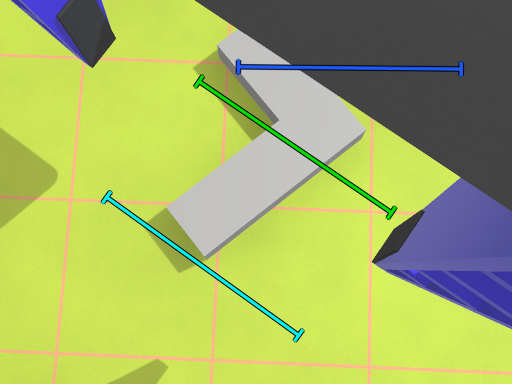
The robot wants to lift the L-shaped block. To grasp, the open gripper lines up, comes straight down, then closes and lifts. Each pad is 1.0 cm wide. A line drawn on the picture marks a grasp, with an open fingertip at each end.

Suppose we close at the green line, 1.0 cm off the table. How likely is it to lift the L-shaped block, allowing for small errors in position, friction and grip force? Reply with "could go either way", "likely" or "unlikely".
likely
